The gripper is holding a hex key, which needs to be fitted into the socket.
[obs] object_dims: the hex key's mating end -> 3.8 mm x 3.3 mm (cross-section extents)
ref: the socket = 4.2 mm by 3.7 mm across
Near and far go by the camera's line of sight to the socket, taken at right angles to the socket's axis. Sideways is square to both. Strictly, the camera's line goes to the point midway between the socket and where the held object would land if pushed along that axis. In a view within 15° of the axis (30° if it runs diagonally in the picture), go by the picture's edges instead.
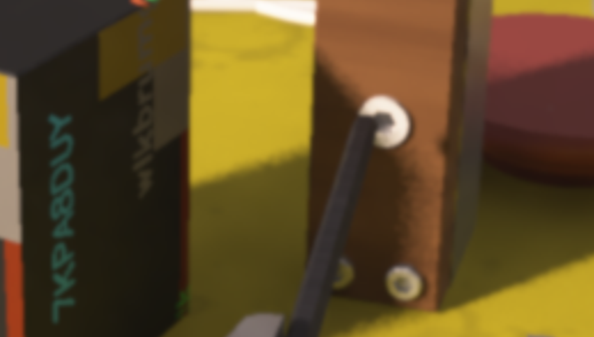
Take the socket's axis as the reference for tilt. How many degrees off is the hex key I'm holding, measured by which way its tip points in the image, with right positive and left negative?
-6°

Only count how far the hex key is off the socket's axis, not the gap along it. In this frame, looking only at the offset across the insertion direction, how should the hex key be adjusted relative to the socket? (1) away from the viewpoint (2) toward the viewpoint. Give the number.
1

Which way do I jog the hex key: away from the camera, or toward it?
away
